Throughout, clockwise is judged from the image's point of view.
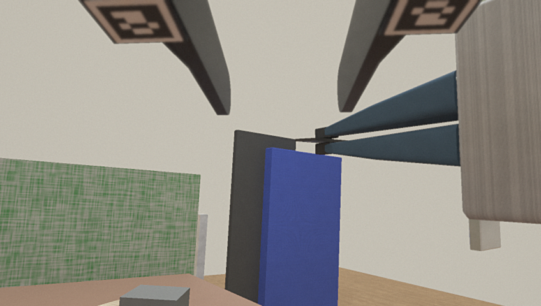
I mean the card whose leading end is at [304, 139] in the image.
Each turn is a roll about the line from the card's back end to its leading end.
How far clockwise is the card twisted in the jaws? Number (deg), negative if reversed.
4
